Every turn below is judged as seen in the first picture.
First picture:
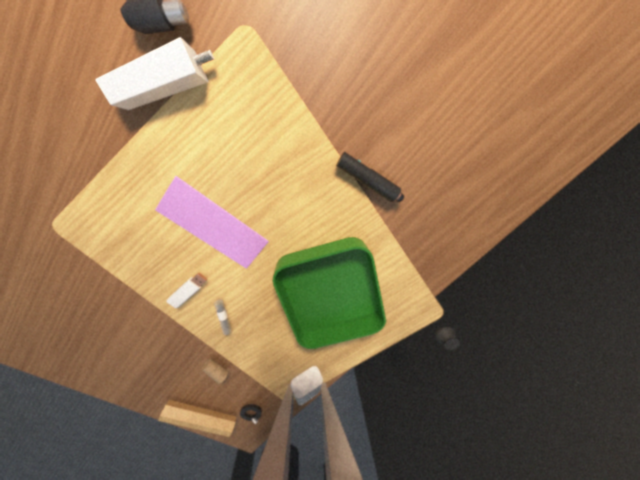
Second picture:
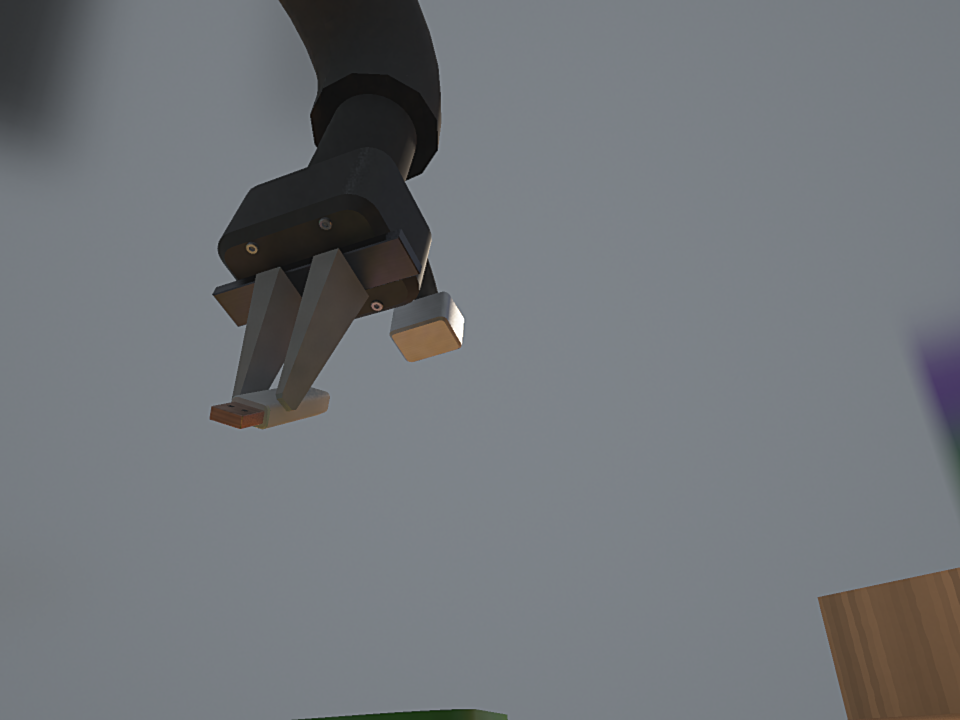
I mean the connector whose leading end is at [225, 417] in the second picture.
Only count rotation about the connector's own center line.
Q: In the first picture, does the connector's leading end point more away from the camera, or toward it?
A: Away

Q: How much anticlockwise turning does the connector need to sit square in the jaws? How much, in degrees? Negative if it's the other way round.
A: -27

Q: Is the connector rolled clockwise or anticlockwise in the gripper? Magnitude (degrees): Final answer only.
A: Anticlockwise, 27 deg
